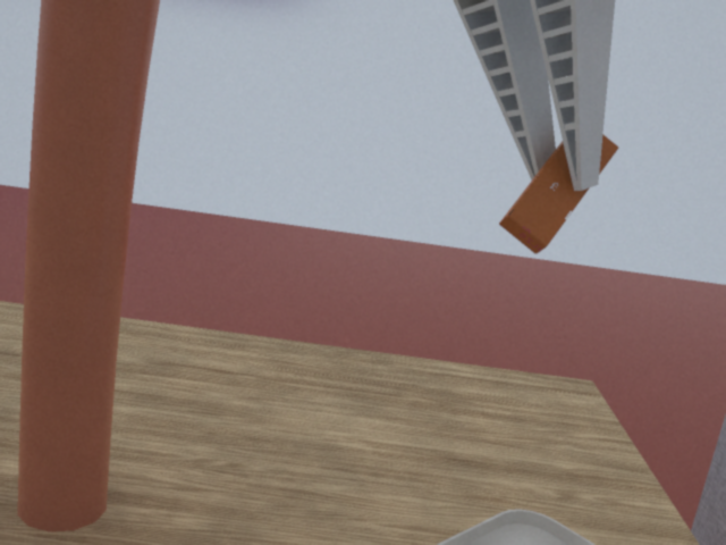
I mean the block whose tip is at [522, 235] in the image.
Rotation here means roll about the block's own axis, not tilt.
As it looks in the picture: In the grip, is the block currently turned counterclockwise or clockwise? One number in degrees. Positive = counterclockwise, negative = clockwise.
27

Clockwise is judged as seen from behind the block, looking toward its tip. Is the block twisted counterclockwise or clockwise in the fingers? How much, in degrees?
clockwise, 27 degrees

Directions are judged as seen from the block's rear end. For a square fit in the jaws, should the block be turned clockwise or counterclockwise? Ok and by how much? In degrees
counterclockwise, 27 degrees

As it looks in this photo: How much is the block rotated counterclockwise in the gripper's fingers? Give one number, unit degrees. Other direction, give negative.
27
